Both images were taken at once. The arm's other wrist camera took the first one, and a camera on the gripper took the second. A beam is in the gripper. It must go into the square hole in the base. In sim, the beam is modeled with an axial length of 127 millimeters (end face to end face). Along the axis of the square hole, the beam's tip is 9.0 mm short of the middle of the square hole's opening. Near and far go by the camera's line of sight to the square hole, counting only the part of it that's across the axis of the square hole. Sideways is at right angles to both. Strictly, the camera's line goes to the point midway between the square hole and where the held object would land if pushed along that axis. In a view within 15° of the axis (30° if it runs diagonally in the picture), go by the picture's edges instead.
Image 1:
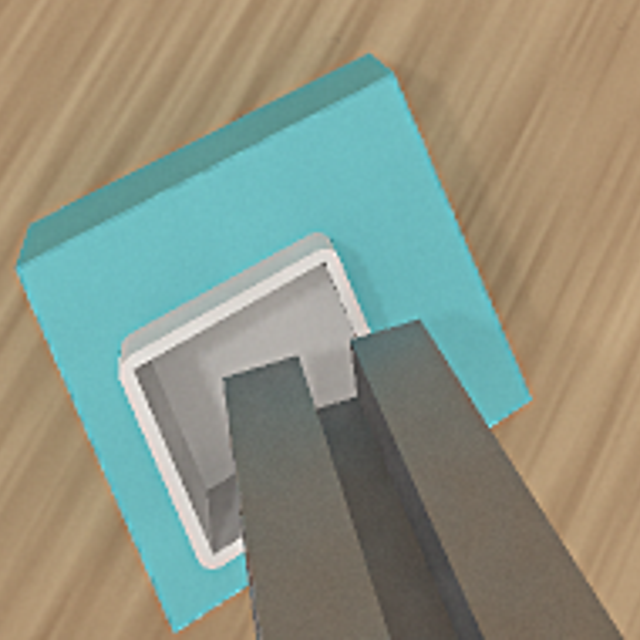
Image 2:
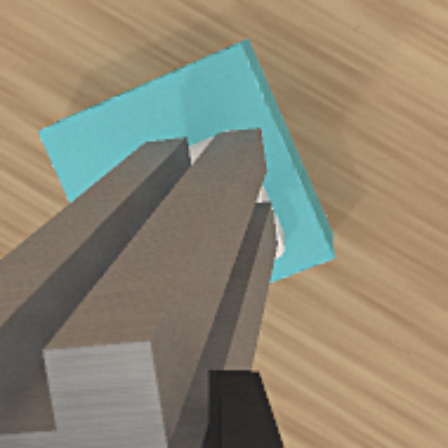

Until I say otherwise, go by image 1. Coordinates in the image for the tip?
[337, 449]

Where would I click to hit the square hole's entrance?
[270, 404]

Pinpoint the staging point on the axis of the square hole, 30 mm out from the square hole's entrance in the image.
[292, 500]

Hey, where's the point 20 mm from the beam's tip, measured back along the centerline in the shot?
[359, 514]

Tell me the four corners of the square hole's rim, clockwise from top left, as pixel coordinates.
[132, 369], [325, 261], [399, 436], [213, 555]

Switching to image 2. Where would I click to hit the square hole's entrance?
[200, 217]

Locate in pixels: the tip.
[211, 192]

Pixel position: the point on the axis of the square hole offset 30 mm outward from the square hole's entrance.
[181, 253]

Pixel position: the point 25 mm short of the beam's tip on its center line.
[194, 219]

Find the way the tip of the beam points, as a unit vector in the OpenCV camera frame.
[0.14, -0.10, 0.98]

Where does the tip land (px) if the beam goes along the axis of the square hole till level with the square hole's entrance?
[215, 184]

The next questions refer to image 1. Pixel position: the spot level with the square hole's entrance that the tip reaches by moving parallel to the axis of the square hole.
[329, 422]

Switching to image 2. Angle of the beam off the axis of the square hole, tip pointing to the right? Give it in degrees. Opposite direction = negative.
+1

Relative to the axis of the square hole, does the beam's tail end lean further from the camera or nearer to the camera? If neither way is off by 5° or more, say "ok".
ok

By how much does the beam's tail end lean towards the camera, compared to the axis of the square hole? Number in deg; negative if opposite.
-1

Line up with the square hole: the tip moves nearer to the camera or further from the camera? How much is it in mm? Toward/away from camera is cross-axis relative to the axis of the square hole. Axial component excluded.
10.0 mm further

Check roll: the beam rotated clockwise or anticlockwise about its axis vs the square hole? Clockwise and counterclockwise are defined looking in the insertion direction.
Clockwise

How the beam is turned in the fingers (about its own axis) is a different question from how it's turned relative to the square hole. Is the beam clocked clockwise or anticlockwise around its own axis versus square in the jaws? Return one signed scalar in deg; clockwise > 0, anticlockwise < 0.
-9

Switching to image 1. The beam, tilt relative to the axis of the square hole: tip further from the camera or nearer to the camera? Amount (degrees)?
1° further

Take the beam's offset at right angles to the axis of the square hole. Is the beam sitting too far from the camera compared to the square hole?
Yes

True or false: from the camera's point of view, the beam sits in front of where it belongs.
False
